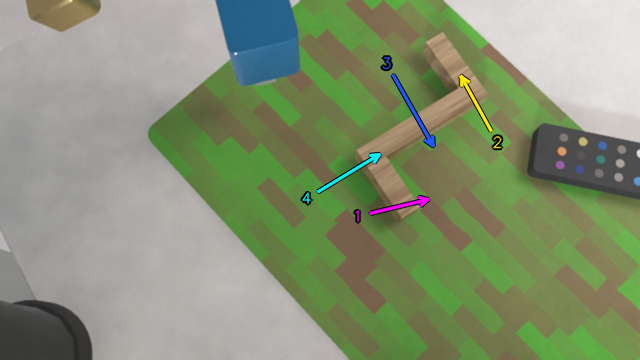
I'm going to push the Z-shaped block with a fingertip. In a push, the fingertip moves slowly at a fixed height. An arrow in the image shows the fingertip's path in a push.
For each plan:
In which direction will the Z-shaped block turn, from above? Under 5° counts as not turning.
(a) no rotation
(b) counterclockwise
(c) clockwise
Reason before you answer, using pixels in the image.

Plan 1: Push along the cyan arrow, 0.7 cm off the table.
Center of mass: (420, 126)
Path: (318, 191) to (379, 154)
Looking along the push, its line passes 0.1 cm right of the center of mass.
That leaves almost no lever to turn it.
Answer: a
